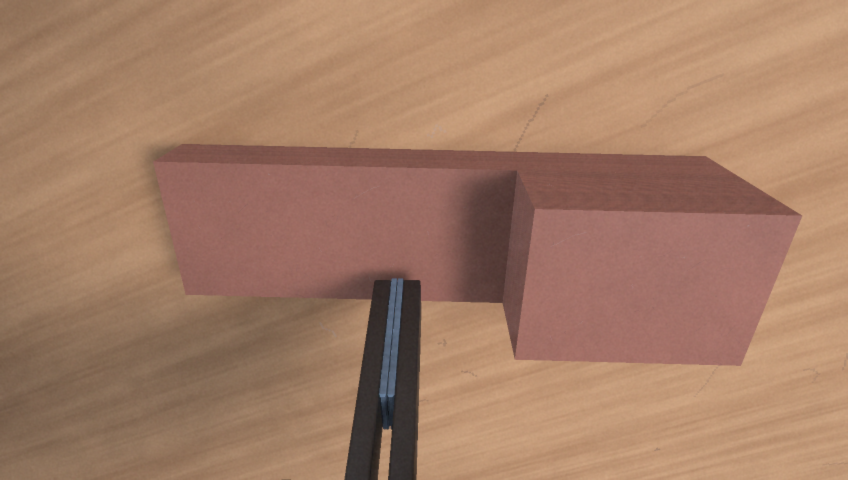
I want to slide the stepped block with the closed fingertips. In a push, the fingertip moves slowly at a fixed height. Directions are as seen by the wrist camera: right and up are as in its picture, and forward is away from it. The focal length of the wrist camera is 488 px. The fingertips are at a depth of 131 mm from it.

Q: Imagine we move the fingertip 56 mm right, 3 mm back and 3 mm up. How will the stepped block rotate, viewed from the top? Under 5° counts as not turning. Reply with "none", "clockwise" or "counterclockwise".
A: counterclockwise

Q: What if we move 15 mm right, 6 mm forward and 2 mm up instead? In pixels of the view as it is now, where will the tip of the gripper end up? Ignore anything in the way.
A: (451, 285)
